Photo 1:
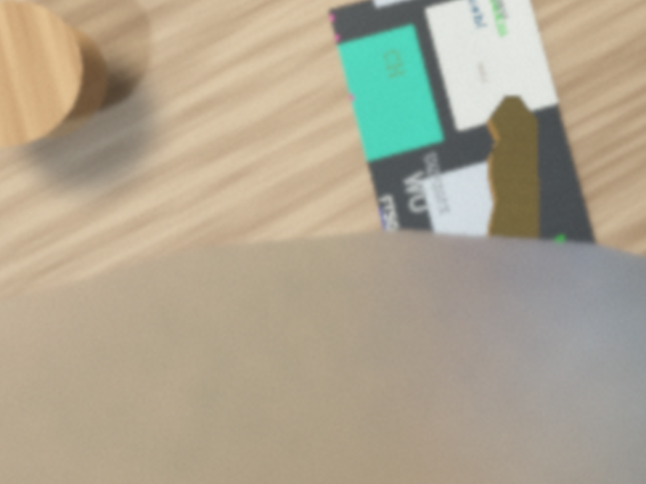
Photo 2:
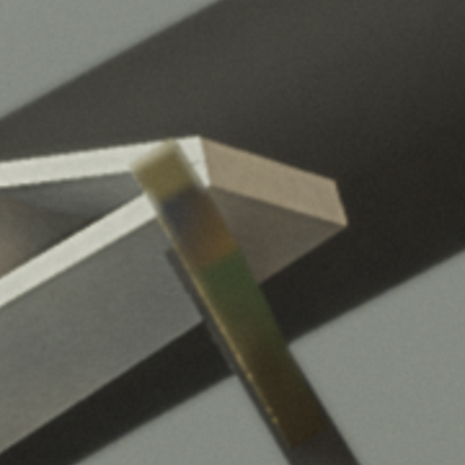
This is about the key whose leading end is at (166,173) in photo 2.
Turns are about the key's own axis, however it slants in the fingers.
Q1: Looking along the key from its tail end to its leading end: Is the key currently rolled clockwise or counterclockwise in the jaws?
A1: clockwise
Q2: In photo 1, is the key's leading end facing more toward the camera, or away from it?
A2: away
